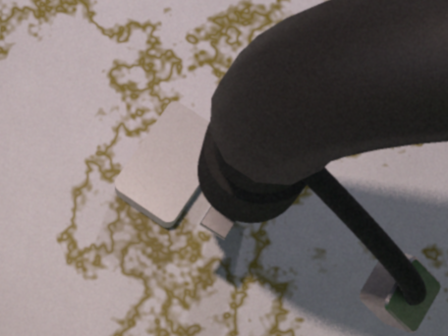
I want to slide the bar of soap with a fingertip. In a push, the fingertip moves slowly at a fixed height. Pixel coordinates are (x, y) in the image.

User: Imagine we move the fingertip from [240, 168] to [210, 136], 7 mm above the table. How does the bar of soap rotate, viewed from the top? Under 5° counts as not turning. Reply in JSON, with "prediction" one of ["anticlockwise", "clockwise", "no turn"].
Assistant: {"prediction": "anticlockwise"}
